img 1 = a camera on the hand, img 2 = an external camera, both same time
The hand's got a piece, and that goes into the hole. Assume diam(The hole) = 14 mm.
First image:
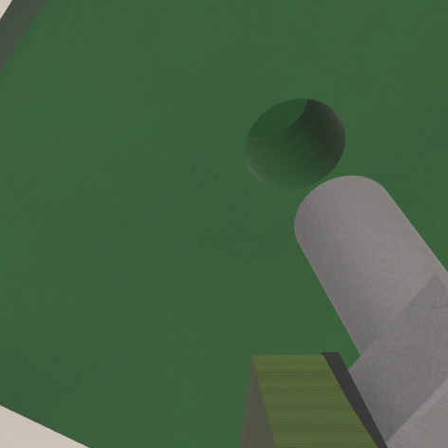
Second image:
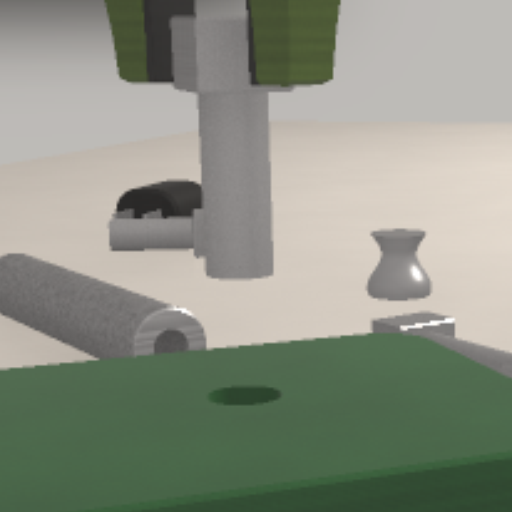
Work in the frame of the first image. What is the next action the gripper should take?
It's lined up and straight, so slide it straight in.
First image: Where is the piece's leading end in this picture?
(343, 219)
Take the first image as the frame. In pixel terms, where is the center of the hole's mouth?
(295, 145)
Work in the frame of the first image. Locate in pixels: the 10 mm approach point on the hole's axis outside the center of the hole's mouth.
(314, 176)
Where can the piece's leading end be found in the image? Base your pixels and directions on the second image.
(239, 273)
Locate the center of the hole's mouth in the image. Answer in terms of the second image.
(244, 395)
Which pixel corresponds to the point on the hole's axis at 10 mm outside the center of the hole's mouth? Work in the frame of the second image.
(241, 342)
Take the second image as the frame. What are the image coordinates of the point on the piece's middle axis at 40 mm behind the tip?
(230, 40)
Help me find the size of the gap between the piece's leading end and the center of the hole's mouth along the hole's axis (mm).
23 mm
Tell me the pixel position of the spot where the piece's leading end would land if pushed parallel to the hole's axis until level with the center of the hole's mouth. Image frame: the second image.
(245, 395)
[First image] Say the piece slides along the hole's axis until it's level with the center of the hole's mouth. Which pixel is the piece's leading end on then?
(296, 144)
